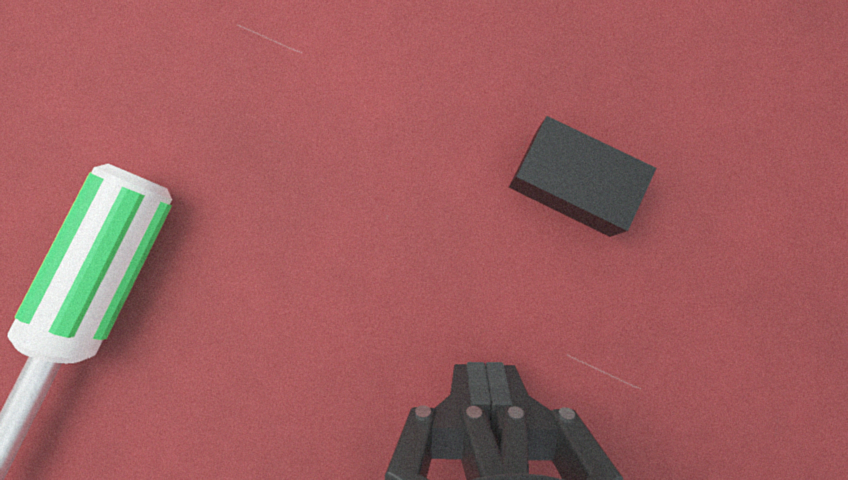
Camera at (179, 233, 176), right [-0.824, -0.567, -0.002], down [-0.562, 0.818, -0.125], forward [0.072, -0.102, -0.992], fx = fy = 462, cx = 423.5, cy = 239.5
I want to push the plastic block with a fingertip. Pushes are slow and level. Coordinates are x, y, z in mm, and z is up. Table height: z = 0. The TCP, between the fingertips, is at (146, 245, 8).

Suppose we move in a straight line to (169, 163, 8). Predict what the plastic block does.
It slides, and turns clockwise by about 35° (seen from above).

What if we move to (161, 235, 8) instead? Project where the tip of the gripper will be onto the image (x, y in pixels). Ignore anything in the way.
(462, 331)
